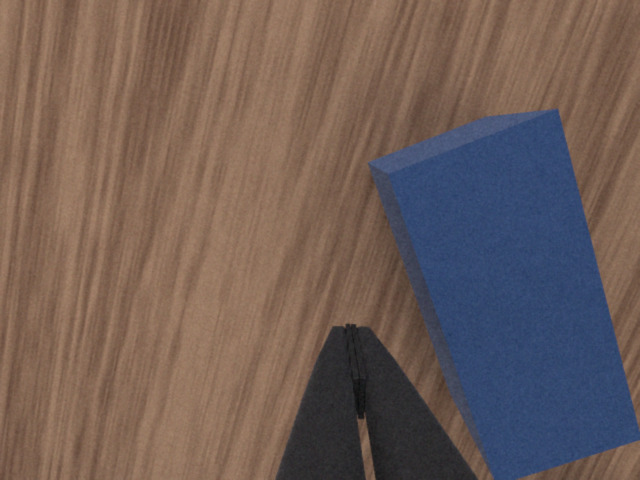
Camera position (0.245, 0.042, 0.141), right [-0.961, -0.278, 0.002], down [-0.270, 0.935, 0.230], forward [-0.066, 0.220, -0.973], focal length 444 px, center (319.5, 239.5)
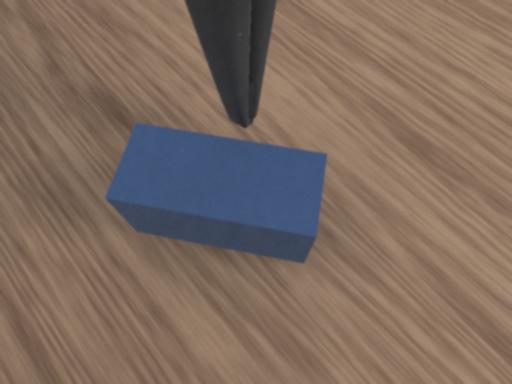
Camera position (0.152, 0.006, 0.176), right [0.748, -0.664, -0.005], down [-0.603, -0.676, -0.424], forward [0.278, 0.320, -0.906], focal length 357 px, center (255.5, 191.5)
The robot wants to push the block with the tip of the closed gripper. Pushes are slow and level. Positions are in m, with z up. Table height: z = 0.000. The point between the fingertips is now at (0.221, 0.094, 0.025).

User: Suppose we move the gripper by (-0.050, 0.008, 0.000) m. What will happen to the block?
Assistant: It slides, and turns counterclockwise by about 20° (seen from above).

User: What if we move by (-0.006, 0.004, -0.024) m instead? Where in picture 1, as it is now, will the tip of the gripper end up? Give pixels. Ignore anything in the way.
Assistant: (357, 324)

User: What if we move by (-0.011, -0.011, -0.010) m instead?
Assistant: (394, 302)

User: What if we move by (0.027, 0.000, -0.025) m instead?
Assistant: (267, 286)
